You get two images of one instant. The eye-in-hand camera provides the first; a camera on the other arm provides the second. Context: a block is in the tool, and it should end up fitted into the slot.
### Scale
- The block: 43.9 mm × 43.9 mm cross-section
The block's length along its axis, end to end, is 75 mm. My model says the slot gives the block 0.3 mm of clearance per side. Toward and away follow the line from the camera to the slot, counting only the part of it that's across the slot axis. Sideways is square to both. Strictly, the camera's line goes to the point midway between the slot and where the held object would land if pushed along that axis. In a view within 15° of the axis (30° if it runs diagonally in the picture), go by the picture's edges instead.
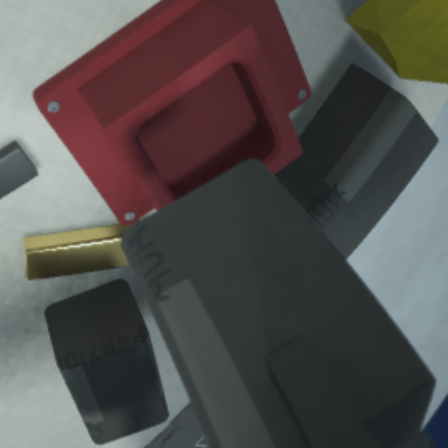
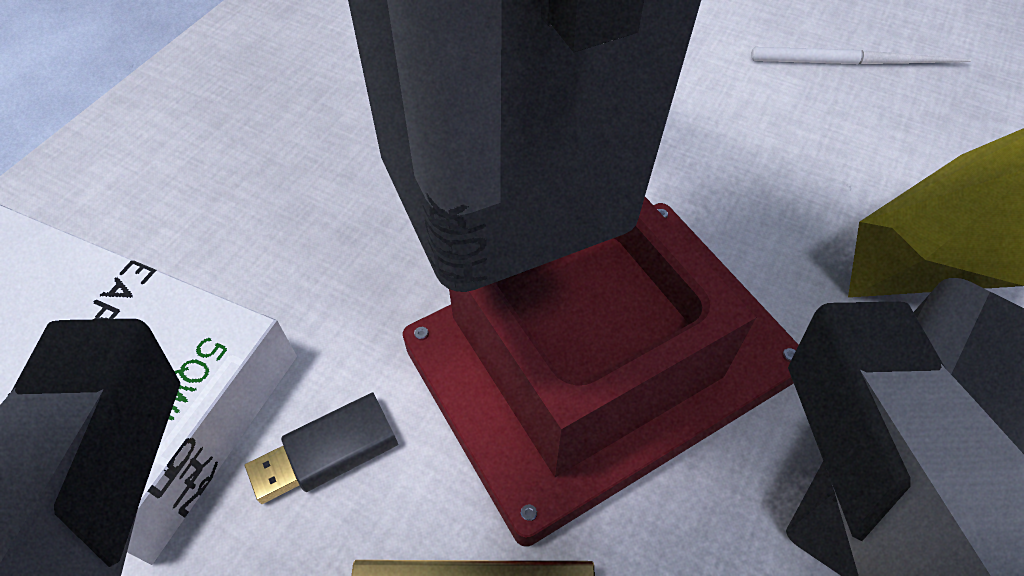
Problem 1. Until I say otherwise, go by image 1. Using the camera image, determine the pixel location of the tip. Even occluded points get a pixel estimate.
[207, 245]
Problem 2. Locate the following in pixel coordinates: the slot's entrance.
[214, 142]
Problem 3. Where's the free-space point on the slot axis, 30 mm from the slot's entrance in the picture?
[254, 187]
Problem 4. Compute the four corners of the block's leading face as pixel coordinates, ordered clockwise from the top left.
[116, 233], [258, 152], [280, 253], [159, 321]
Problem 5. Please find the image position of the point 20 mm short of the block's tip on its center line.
[238, 294]
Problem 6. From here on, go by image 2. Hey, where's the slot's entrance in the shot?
[594, 284]
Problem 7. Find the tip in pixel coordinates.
[506, 182]
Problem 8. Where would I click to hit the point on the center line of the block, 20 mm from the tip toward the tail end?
[507, 113]
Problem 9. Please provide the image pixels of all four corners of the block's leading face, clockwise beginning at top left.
[376, 142], [552, 87], [644, 225], [448, 298]
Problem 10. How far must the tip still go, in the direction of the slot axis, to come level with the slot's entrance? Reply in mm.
46.0 mm
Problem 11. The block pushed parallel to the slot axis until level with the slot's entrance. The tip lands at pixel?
[508, 300]
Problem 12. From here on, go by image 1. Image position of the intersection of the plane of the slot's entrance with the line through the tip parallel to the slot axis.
[152, 163]
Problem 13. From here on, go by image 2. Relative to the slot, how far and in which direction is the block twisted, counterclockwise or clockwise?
It's twisted 6° clockwise.
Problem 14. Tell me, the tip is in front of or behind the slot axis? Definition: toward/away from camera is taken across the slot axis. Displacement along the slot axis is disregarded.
In front
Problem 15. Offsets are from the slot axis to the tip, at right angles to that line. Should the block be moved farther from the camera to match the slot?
Yes
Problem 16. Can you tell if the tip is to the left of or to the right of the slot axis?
Left
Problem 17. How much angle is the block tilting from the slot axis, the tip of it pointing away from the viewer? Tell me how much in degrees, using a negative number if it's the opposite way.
3
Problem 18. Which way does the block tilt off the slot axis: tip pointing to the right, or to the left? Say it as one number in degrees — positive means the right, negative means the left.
-2
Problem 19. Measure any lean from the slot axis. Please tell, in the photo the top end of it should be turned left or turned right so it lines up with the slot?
left
